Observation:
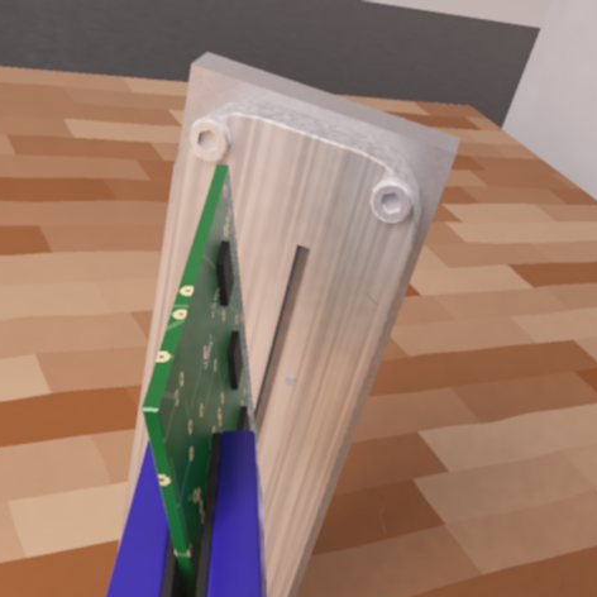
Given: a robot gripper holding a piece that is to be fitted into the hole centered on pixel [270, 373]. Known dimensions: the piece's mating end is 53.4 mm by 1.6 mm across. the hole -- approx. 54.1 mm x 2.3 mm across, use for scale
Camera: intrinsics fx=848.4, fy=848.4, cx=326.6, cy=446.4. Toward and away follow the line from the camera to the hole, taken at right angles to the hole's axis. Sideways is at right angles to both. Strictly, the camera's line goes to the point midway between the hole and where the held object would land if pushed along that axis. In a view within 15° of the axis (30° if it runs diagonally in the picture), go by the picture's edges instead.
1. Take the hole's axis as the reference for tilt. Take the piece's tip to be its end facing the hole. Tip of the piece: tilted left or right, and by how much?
Left by 11°
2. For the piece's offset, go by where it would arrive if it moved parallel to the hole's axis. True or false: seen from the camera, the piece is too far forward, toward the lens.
True
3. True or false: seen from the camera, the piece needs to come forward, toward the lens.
False
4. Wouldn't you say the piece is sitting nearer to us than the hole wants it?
Yes
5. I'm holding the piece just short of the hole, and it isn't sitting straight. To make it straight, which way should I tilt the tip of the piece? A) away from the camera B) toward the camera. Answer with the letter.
A
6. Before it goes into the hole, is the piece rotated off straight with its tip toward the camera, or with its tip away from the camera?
It's rotated with its tip toward the camera.
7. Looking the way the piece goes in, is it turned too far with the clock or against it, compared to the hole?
Against it
